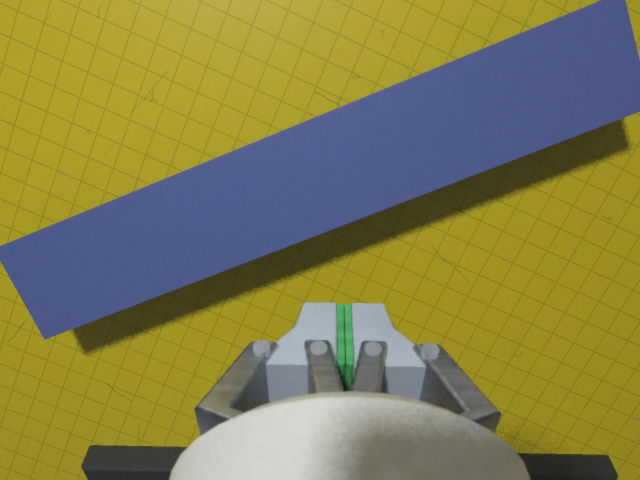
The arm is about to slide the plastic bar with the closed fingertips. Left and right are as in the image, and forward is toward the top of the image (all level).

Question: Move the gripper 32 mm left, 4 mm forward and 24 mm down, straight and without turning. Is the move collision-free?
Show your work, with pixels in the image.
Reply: Path of the gripper's tip: (343, 325) to (251, 288)
Height above the table: 14 mm to -10 mm
After 18 mm, a finger hits the table at (266, 327).
Answer: No.

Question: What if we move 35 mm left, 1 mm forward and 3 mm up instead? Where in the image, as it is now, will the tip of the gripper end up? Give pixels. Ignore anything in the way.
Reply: (227, 325)
